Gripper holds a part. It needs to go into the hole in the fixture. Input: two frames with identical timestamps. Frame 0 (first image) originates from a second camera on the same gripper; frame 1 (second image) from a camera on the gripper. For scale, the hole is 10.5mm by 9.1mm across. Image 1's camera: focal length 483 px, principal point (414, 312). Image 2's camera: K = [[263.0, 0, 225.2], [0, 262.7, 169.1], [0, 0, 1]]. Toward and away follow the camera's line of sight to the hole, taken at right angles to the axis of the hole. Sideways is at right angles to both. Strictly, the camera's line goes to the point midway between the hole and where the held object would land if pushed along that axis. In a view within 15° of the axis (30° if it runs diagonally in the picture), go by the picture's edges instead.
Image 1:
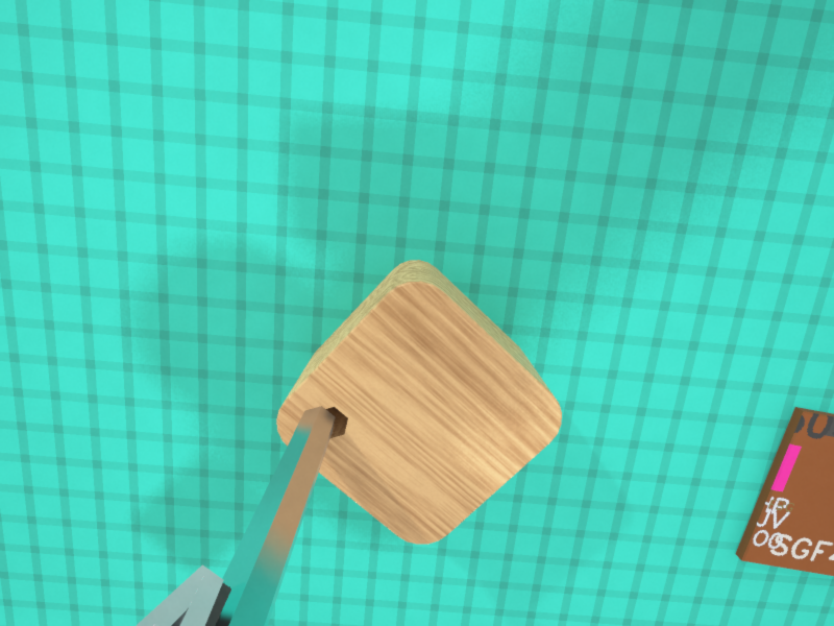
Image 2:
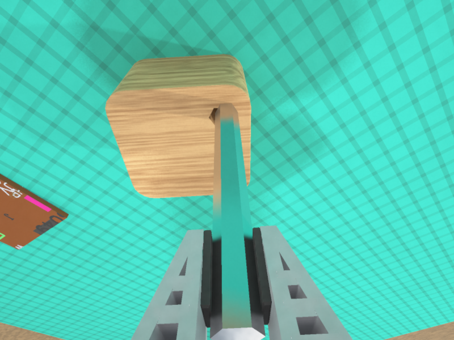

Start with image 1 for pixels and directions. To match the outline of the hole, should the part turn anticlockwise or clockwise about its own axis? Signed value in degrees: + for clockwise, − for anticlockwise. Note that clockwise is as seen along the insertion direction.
0
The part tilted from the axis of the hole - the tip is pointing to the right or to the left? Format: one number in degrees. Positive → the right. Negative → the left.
0
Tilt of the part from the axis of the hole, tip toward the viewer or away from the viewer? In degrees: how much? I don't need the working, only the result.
0°
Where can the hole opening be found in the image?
(330, 423)
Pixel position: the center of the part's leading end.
(318, 421)
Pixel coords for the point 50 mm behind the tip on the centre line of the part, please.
(267, 547)
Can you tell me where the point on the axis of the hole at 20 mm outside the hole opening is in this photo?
(317, 460)
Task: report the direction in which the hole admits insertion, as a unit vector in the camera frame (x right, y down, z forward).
[0.00, -0.24, 0.97]
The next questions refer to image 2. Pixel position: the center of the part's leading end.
(226, 112)
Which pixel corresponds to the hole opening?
(220, 116)
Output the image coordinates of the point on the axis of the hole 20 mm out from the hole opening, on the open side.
(220, 141)
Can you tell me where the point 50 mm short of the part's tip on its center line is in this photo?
(230, 189)
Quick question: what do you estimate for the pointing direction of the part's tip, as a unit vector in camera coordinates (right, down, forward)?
[-0.02, -0.63, 0.78]
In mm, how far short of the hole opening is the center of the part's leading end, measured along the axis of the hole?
0 mm
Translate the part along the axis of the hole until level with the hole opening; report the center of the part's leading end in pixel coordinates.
(226, 112)
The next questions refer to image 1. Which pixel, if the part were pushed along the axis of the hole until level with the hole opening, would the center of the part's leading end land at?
(318, 421)
